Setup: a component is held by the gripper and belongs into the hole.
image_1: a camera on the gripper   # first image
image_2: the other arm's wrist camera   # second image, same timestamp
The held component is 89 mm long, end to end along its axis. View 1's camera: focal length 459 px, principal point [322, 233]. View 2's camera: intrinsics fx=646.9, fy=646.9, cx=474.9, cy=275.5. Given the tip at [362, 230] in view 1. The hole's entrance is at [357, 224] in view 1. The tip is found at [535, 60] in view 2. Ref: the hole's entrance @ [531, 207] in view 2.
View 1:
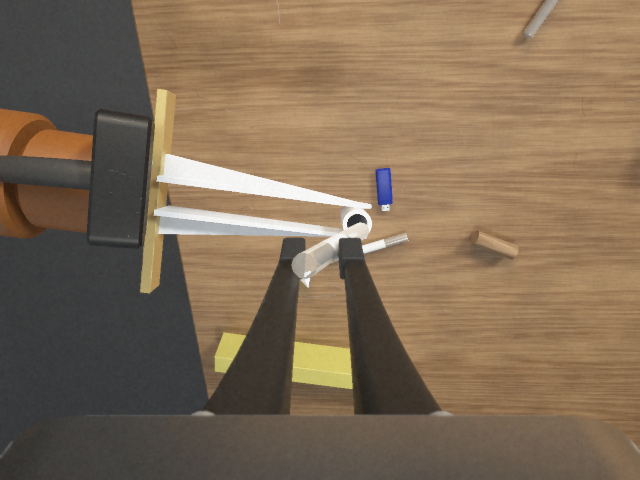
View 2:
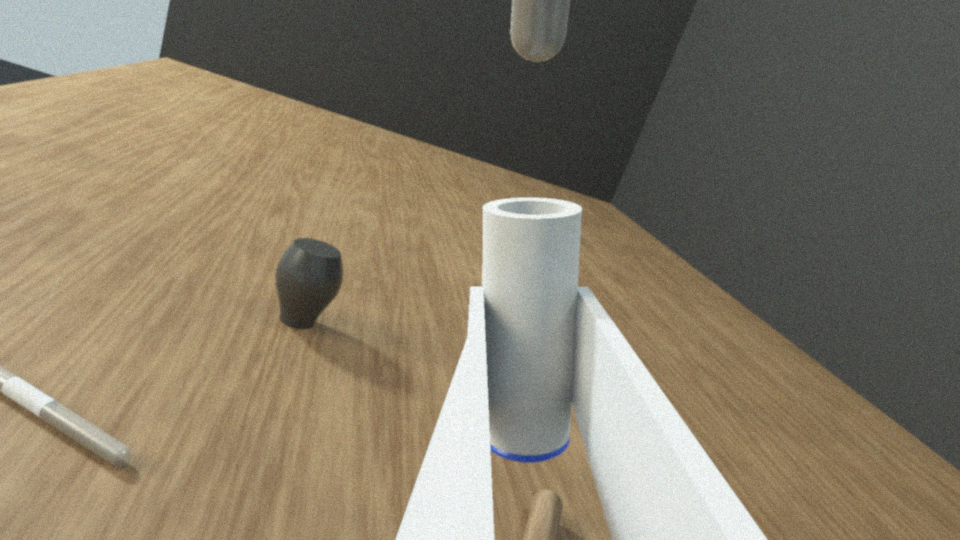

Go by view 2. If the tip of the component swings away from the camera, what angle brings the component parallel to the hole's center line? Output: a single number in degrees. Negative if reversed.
-16.3
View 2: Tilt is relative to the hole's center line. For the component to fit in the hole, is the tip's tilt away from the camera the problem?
Yes
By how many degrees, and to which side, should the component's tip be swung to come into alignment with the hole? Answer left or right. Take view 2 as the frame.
3.6 degrees, right
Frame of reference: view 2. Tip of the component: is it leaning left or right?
Left.
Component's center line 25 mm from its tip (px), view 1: [350, 237]
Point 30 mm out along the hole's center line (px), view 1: [362, 231]
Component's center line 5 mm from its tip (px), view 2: [538, 25]
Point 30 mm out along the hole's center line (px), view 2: [537, 7]
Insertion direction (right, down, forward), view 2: [0.00, 0.95, 0.31]
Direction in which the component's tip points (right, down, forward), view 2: [-0.04, 0.82, 0.57]
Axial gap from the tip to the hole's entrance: 22.7 mm
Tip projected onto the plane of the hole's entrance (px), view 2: [531, 206]
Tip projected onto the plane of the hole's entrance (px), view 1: [358, 224]
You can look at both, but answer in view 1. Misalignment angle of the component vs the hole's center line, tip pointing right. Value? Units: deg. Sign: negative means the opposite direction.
16.6
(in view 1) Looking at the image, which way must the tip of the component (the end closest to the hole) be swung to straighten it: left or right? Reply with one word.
left
